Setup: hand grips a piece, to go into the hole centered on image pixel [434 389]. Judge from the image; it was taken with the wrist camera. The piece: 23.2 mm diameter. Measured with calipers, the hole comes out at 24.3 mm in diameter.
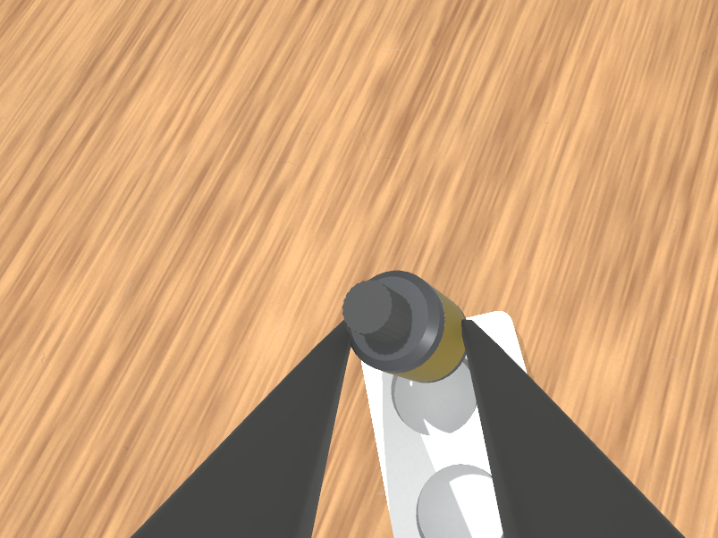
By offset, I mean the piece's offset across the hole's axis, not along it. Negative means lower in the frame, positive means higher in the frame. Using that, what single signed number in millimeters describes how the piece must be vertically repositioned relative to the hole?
-12 mm

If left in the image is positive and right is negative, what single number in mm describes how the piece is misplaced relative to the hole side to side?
+1 mm

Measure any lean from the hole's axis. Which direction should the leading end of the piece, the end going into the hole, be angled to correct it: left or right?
left

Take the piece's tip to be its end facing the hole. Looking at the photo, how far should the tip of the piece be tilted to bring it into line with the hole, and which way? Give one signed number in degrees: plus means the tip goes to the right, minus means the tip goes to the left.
-17°

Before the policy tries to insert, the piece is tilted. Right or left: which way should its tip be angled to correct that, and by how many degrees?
Left, 17 degrees
